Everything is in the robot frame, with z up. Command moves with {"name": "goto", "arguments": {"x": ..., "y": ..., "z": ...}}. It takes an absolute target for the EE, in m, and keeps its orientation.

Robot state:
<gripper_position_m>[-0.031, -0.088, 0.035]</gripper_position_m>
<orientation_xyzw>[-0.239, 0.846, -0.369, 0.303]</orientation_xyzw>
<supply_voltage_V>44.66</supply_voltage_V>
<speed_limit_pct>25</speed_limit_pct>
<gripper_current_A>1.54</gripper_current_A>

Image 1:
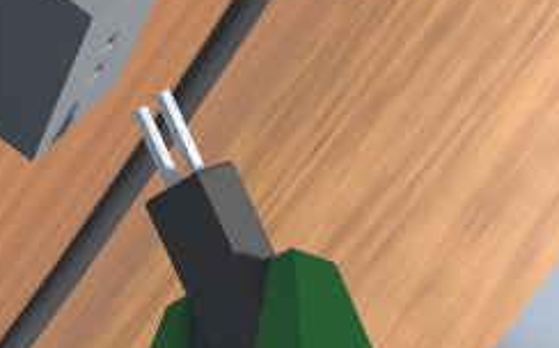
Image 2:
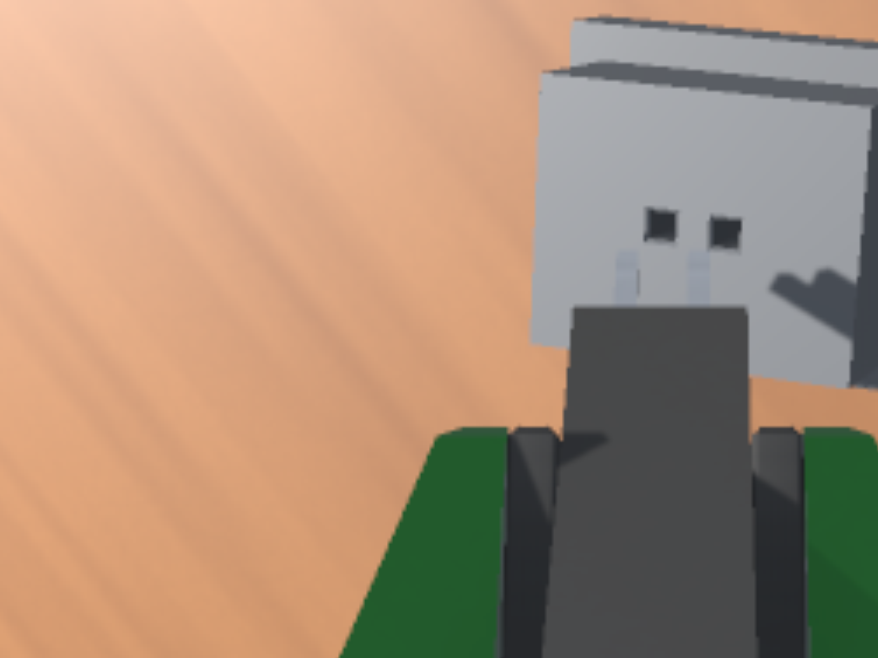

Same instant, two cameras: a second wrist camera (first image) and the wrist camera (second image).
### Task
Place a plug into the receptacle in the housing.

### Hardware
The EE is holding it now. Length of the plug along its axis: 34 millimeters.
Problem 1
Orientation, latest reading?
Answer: [-0.239, 0.846, -0.369, 0.303]
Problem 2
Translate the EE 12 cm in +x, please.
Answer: {"name": "goto", "arguments": {"x": 0.089, "y": -0.088, "z": 0.035}}
